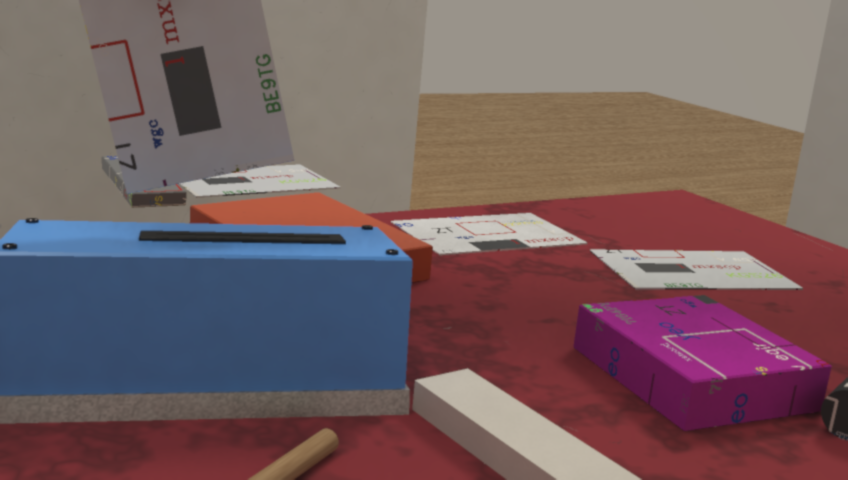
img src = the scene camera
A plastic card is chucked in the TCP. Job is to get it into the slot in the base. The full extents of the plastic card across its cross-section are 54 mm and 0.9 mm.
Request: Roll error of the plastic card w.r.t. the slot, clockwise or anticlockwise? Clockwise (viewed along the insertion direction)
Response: Clockwise

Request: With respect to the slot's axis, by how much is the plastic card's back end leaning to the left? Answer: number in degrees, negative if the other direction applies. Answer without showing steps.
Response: 13.9

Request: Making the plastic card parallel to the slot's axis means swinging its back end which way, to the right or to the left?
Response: Right

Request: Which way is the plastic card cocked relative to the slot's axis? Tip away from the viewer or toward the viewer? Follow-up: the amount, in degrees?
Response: 0.8 degrees away

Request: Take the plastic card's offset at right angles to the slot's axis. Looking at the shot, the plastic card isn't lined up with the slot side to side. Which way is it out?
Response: Left

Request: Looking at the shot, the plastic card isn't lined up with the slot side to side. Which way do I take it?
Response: Right
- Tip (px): (211, 177)
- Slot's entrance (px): (243, 235)
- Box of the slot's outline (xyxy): [159, 233, 325, 237]
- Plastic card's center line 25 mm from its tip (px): (193, 100)
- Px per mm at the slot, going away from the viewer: 0.5
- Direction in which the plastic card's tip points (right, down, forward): [0.18, 0.96, 0.23]
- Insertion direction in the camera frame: [-0.06, 0.98, 0.17]
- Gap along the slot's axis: 18.4 mm
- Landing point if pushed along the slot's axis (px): (210, 233)
